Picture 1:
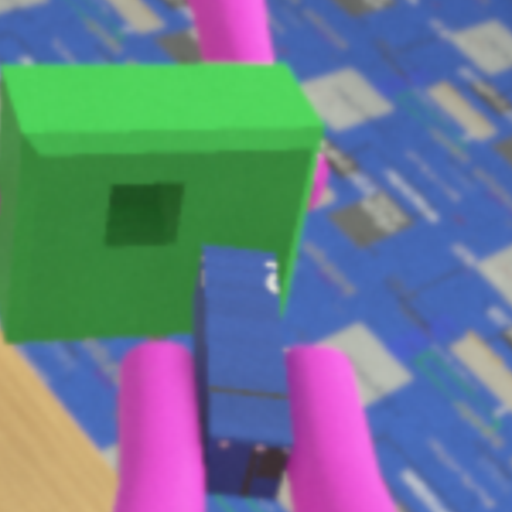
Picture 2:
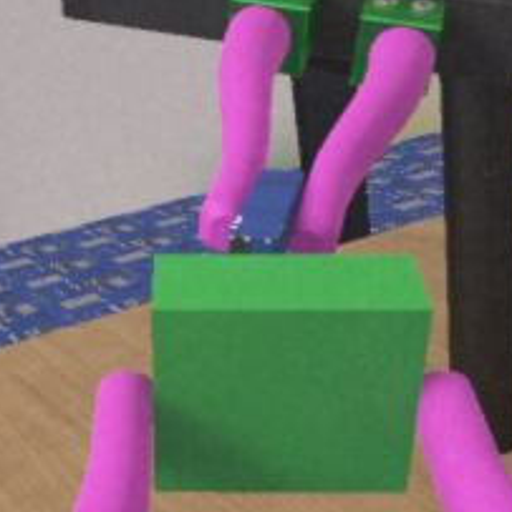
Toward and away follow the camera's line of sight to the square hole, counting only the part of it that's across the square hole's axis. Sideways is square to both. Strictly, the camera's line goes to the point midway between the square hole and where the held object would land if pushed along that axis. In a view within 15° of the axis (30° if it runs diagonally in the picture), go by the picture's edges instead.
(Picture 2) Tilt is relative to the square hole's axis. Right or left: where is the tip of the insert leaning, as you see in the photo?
left
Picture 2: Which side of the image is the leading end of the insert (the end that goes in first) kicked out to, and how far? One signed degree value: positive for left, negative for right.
13°
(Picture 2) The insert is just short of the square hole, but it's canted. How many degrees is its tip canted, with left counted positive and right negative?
+13°
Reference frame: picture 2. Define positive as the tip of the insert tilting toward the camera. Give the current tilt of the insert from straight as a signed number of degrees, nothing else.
4
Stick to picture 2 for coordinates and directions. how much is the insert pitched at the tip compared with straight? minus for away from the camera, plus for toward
+4°
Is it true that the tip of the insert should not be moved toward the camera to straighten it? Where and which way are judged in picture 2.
Yes
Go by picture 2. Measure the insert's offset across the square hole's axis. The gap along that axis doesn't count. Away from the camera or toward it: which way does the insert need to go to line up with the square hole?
away
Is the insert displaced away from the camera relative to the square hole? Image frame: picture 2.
No
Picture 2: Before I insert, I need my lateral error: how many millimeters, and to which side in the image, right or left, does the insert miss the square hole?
5.7 mm, left
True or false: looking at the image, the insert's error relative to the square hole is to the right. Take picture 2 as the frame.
False
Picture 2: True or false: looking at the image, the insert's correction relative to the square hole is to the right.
True
